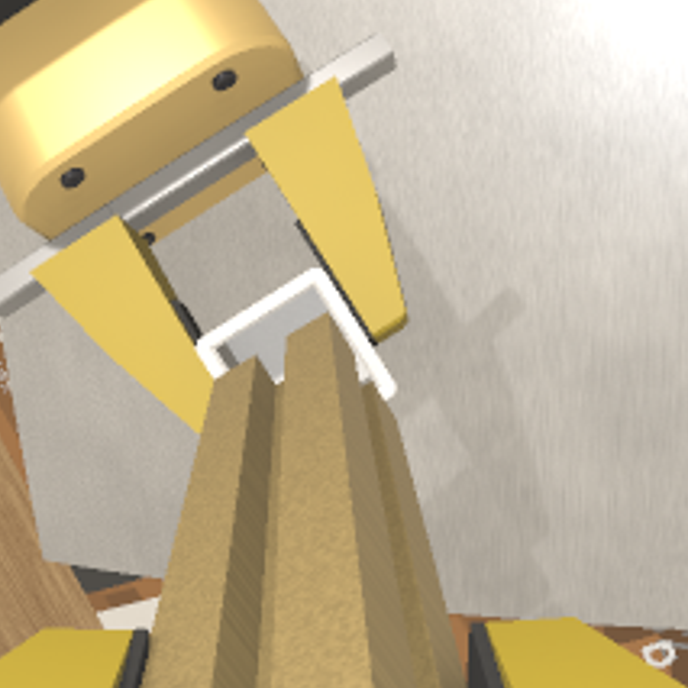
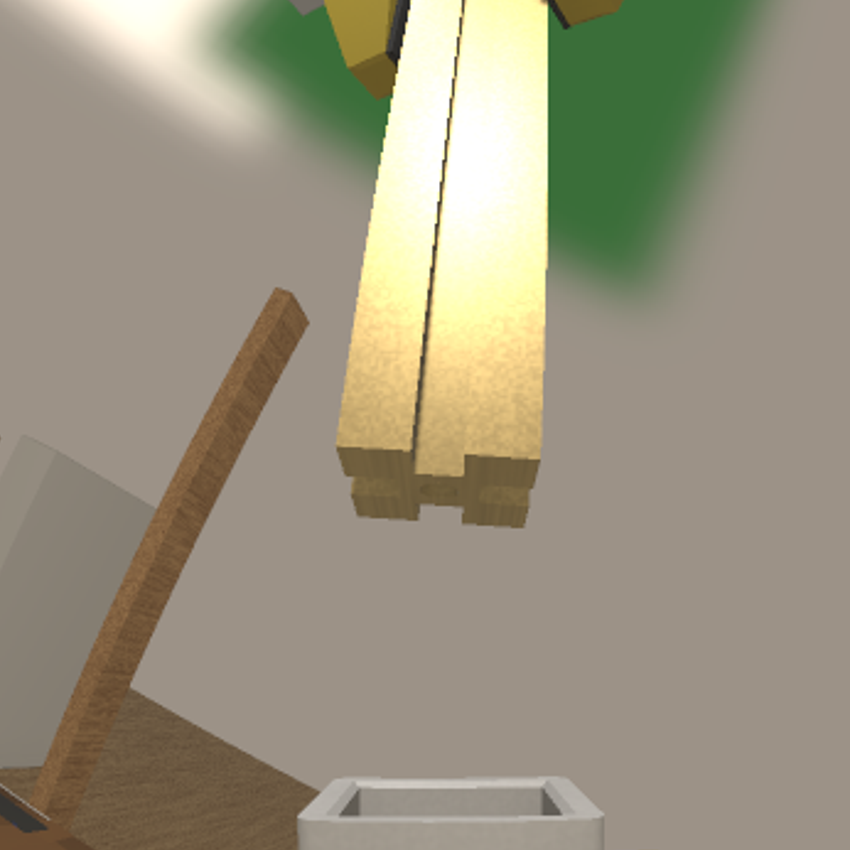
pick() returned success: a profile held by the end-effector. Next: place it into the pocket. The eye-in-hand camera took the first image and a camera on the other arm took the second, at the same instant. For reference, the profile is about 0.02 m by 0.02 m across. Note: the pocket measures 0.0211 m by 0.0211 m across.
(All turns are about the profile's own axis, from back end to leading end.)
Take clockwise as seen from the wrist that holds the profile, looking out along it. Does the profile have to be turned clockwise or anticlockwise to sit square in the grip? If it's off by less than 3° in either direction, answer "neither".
clockwise
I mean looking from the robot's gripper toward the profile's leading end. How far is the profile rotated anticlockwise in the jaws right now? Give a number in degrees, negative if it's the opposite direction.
+30
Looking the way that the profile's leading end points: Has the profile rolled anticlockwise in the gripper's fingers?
yes
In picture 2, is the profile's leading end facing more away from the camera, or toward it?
toward
